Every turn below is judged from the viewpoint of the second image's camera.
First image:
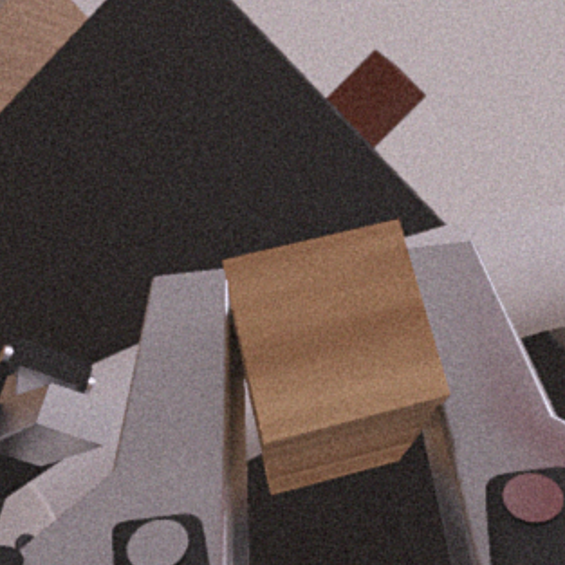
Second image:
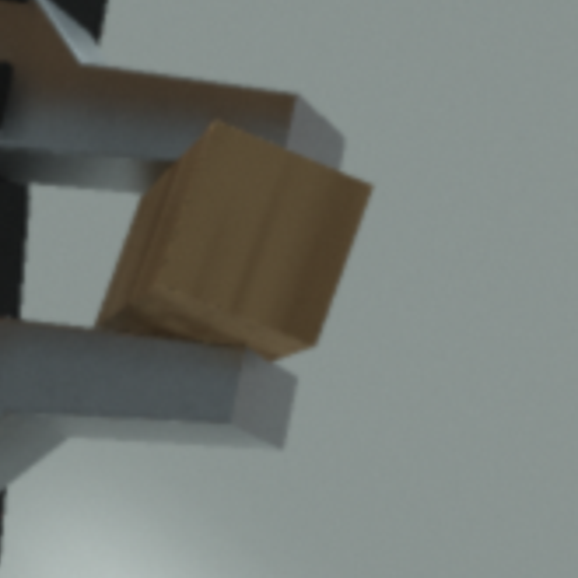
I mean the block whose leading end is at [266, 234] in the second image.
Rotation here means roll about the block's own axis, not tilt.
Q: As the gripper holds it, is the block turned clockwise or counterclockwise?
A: clockwise
